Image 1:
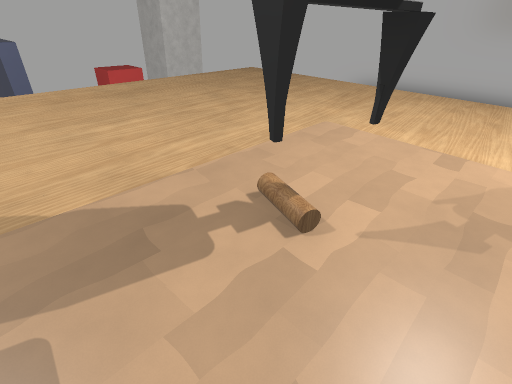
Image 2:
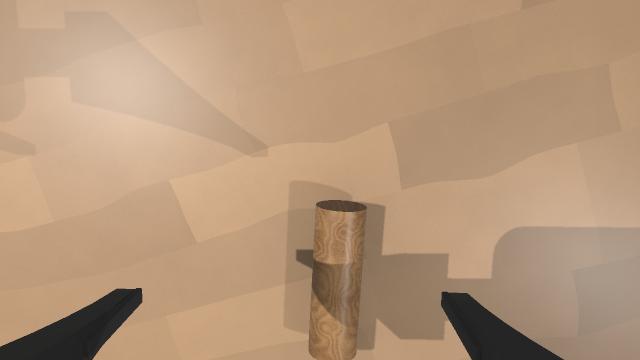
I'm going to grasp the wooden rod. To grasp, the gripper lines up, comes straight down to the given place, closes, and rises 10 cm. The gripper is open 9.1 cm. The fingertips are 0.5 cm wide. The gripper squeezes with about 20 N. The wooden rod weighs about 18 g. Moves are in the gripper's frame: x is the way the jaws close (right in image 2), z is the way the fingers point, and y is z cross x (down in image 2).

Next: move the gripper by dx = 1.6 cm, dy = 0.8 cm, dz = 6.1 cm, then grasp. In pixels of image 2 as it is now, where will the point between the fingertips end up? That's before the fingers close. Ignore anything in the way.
[338, 255]

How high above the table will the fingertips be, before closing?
2.1 cm

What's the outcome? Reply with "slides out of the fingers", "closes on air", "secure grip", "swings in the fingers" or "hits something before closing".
slides out of the fingers

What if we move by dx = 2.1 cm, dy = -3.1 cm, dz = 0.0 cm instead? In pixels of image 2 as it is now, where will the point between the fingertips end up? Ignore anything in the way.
[362, 196]

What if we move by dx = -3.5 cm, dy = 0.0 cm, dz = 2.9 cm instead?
[202, 261]

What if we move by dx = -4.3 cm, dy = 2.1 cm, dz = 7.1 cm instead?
[211, 274]

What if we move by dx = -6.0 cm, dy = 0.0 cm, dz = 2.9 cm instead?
[135, 261]

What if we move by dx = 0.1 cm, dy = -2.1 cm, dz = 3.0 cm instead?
[300, 207]

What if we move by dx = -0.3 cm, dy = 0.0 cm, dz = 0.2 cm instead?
[282, 293]
